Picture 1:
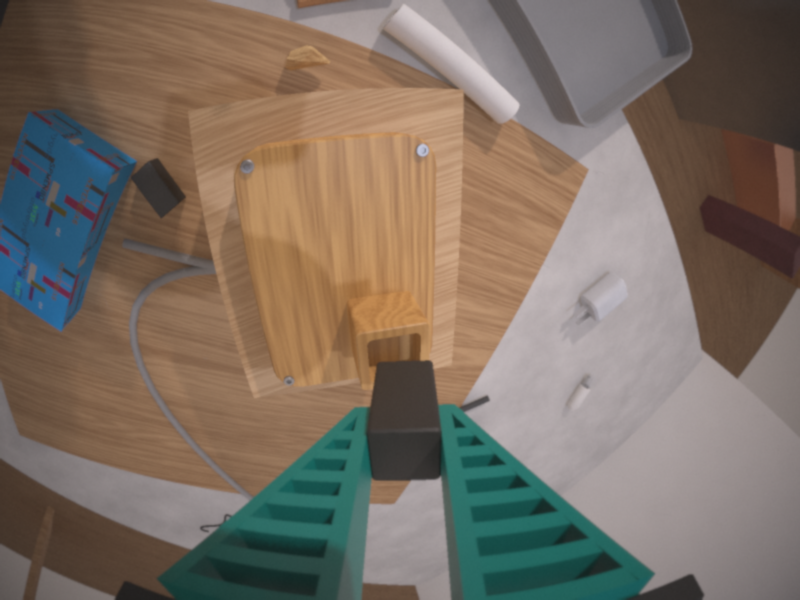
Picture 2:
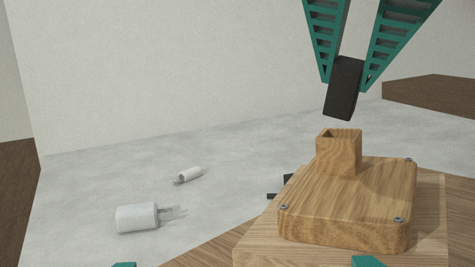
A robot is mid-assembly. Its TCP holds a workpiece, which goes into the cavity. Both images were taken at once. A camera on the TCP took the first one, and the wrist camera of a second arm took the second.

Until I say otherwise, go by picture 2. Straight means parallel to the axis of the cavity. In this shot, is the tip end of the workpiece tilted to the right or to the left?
It's tilted to the left.

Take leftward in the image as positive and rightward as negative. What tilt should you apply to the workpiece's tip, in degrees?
-13°

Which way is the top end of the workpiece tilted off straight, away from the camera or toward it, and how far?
Toward the camera, 14 degrees
